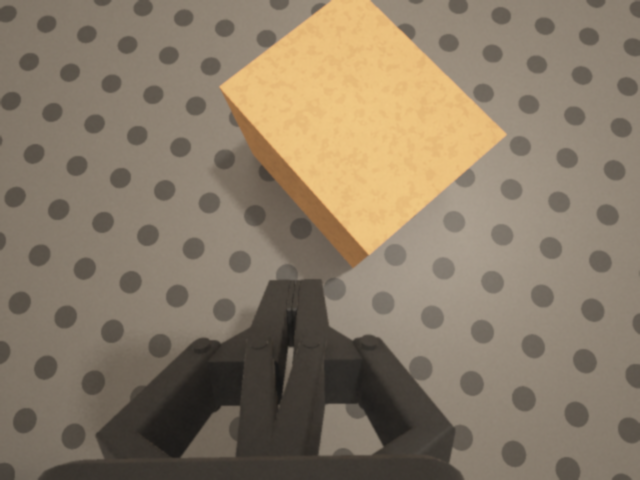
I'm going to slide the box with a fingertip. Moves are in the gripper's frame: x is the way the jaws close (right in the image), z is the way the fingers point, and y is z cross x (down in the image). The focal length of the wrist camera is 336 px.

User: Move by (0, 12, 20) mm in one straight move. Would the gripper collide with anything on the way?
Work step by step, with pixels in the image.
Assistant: Path of the gripper's tip: (296, 297) to (300, 296)
Height above the table: 61 mm to 38 mm
Nothing is in the way.
Answer: No.

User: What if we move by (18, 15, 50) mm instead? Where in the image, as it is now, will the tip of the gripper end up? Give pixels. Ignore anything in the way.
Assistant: (338, 270)

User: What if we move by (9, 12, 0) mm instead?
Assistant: (321, 323)
